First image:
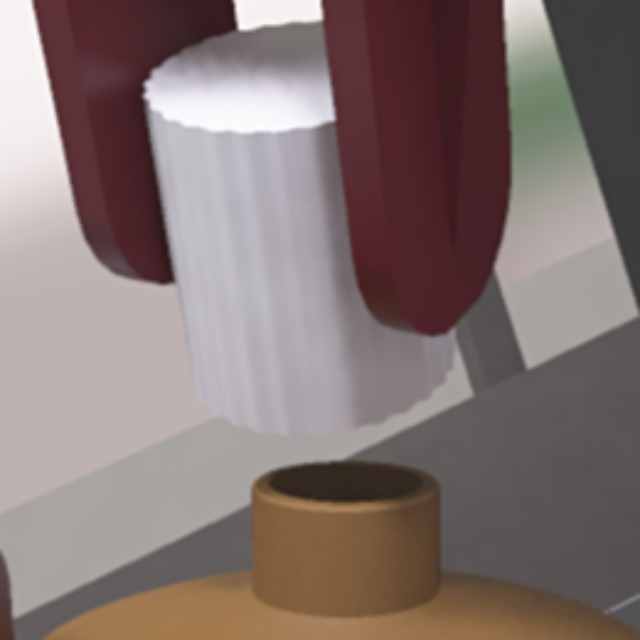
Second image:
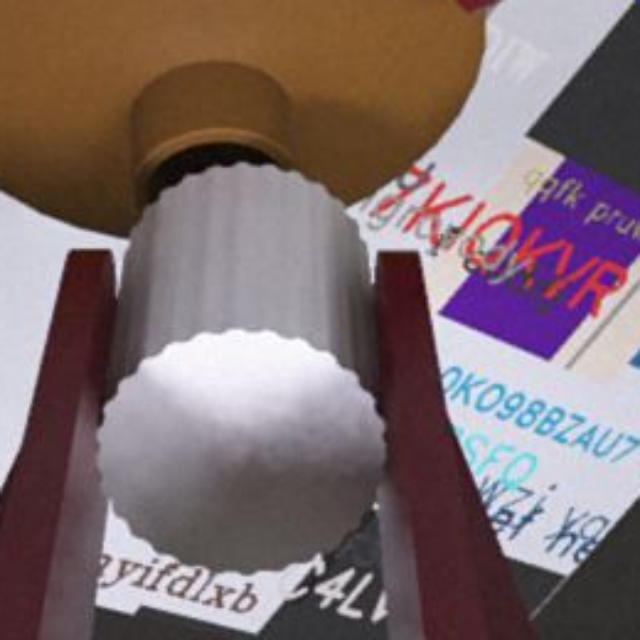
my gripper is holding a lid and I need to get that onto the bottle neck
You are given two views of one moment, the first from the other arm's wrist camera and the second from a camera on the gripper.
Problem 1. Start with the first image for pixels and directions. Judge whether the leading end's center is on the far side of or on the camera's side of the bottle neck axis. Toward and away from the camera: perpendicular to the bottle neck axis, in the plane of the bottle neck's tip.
Far side

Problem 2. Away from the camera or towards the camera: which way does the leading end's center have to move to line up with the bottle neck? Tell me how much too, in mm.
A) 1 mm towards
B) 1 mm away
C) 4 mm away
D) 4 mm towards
A

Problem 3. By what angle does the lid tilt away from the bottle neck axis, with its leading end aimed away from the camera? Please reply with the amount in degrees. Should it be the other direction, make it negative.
21

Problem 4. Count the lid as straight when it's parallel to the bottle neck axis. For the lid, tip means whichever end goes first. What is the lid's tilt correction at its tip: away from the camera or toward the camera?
The tip needs 21° toward the camera.

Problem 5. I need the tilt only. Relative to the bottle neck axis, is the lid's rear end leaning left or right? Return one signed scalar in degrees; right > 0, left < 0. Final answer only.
-6

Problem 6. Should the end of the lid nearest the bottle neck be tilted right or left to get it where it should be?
left

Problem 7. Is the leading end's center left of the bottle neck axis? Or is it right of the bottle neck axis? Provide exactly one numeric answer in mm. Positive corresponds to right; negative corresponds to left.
-2

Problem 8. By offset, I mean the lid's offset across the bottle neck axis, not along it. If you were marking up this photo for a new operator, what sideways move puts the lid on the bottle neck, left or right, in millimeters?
Right, 2 mm
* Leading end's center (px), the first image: (324, 361)
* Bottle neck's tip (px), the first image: (346, 482)
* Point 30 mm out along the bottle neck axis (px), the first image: (346, 172)
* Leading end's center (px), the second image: (246, 273)
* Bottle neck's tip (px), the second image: (216, 188)
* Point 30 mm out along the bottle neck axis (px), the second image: (235, 430)
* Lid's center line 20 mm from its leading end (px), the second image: (243, 387)
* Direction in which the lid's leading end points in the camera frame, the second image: [-0.01, -0.34, 0.94]
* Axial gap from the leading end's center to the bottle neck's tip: 12 mm
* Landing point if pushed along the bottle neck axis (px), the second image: (239, 187)
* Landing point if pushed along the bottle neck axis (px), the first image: (324, 479)

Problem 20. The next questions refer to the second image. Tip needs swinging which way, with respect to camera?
Toward the camera.

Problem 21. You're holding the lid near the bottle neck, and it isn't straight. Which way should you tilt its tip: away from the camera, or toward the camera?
toward
